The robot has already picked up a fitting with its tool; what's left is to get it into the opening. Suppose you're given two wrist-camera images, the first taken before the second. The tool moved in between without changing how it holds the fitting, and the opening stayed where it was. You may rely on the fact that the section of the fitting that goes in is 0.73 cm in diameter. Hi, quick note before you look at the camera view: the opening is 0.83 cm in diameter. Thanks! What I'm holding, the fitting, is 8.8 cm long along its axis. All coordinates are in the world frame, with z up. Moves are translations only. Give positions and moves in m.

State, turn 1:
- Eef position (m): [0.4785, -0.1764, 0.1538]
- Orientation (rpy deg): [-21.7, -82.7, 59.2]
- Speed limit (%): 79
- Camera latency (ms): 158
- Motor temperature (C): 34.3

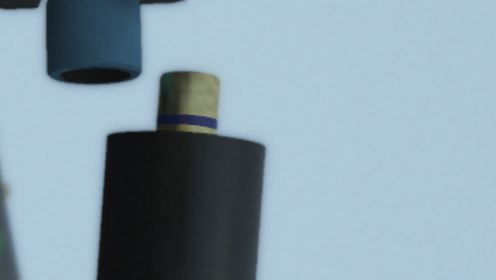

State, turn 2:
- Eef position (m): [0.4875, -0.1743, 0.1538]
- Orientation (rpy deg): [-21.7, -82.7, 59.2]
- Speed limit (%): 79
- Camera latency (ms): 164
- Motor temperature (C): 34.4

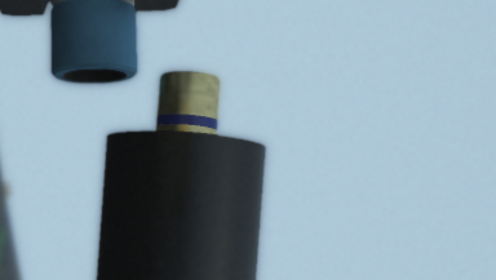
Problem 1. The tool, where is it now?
[0.4875, -0.1743, 0.1538]

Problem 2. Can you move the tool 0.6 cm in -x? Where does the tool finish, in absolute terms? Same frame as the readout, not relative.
[0.4815, -0.1743, 0.1538]
